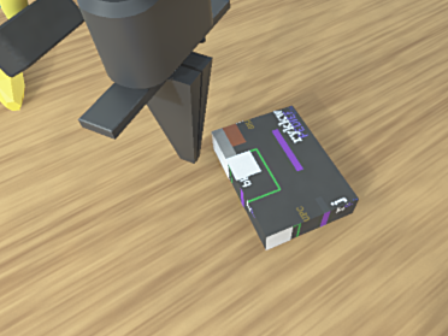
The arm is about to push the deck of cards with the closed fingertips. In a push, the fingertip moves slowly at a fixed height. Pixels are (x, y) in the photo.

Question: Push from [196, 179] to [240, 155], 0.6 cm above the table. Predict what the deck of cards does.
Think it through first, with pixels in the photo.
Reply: In the photo, it goes mostly right.
The center of mass is at [280, 171].
The push's line passes above the center of mass.
Pushing right, above the center of mass, turns it clockwise.
Answer: It slides, and turns clockwise by about 20° (seen from above).
